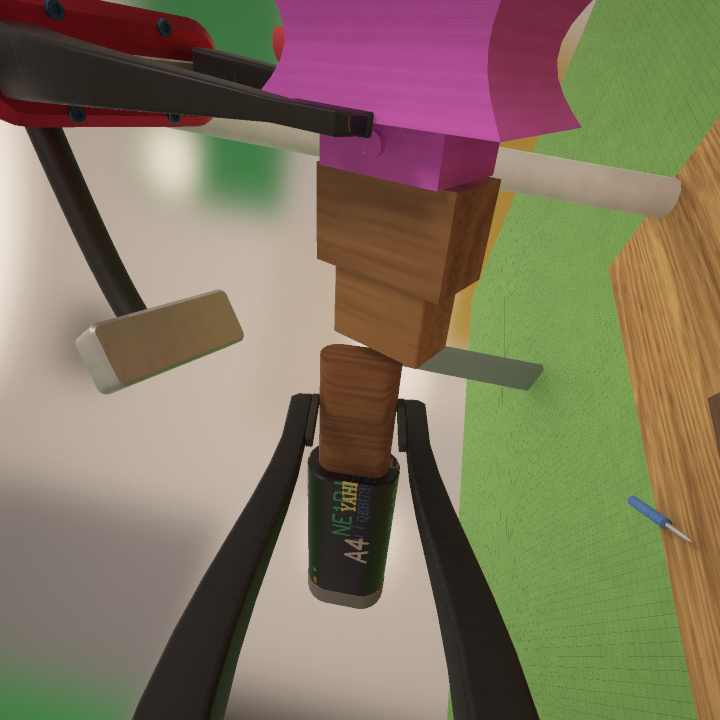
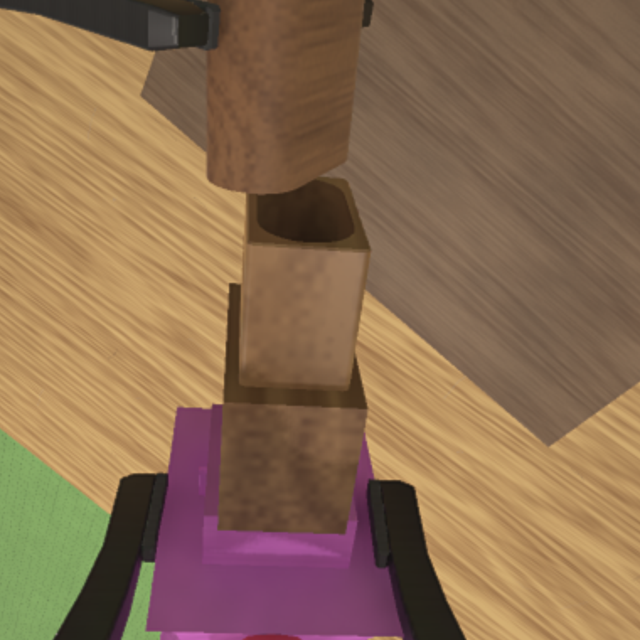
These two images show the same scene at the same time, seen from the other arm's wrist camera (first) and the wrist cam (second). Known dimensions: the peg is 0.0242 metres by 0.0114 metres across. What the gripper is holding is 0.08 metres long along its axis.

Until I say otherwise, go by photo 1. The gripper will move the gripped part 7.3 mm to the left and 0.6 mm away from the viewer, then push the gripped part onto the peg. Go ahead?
No. Turn the gripped part 31° anticlockwise, as seen from its tail end. Then make that move, and guide it straight on.
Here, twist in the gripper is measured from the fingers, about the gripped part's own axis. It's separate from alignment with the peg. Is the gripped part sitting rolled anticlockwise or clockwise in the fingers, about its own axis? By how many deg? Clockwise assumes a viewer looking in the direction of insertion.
2° clockwise
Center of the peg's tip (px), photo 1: [361, 356]
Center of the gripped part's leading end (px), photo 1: [388, 338]
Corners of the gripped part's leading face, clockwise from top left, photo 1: [332, 330], [366, 312], [446, 347], [415, 370]
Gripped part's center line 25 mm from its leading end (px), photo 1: [397, 252]
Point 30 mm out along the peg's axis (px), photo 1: [368, 256]
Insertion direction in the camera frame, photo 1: [-0.06, 0.84, 0.54]
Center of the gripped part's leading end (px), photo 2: [303, 206]
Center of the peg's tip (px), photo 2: [280, 166]
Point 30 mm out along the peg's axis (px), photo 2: [269, 371]
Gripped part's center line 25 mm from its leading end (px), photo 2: [287, 362]
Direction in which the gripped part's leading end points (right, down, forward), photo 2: [0.08, -0.81, -0.58]
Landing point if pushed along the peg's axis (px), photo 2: [307, 153]
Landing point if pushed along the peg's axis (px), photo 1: [386, 359]
